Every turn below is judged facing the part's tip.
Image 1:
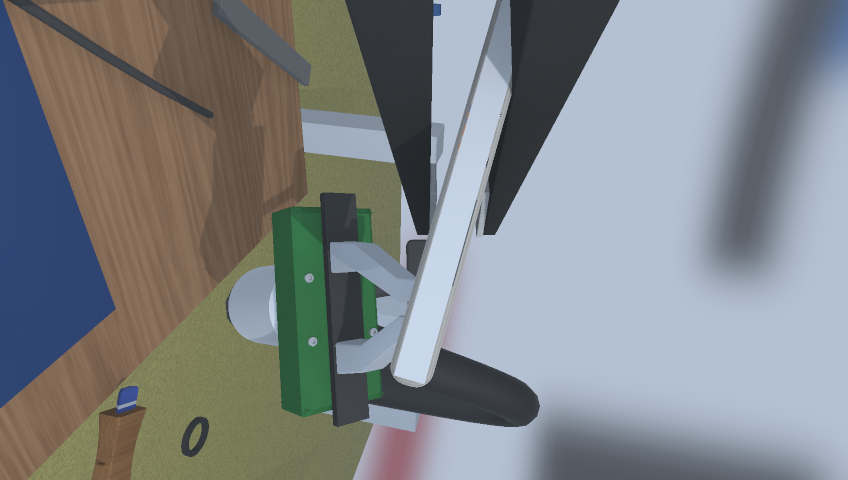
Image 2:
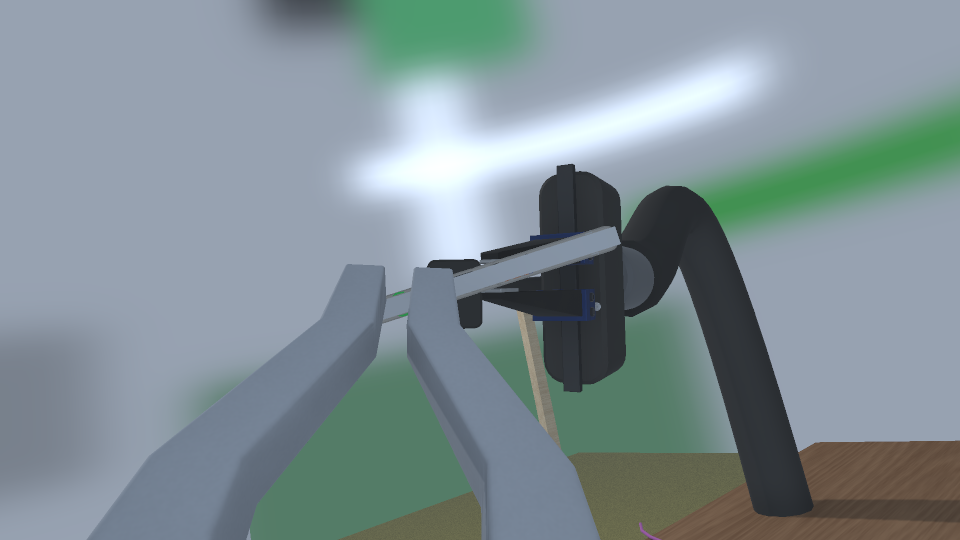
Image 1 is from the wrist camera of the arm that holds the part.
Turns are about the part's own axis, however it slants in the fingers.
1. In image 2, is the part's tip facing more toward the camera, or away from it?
toward

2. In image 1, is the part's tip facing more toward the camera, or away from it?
away

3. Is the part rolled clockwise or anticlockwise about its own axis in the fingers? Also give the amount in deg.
anticlockwise, 16°
